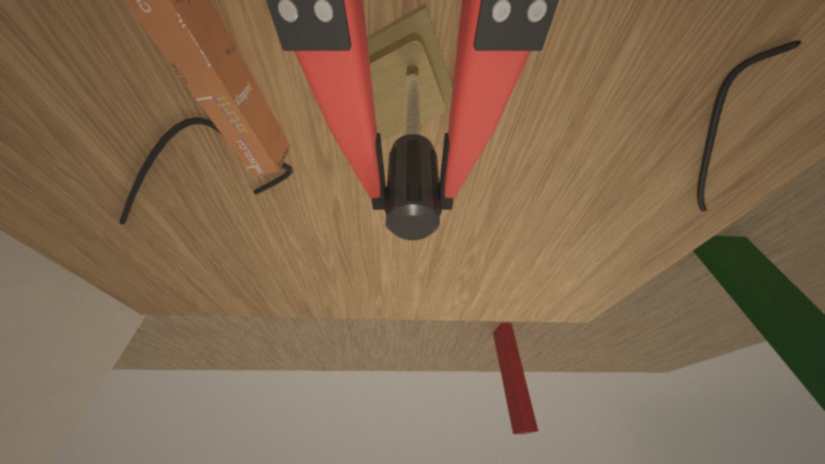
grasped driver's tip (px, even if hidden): x=412, y=80
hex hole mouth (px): x=412, y=72
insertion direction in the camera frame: [-0.01, -0.77, 0.64]
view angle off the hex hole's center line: 20°
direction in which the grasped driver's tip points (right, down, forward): [0.00, -0.80, 0.60]
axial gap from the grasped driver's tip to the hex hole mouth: 10.5 mm
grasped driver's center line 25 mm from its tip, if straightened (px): x=413, y=95
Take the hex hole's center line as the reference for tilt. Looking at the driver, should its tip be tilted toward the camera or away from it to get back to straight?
away
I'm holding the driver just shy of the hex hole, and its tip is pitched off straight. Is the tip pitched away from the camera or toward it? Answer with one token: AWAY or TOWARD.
TOWARD
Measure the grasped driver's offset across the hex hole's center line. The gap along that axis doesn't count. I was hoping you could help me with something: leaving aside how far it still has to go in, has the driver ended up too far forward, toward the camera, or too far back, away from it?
back
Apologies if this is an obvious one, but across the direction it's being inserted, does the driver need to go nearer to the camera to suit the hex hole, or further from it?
nearer
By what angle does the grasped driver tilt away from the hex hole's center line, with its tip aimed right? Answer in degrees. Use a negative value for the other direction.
1
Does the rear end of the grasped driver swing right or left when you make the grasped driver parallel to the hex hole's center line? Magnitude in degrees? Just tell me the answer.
1° right
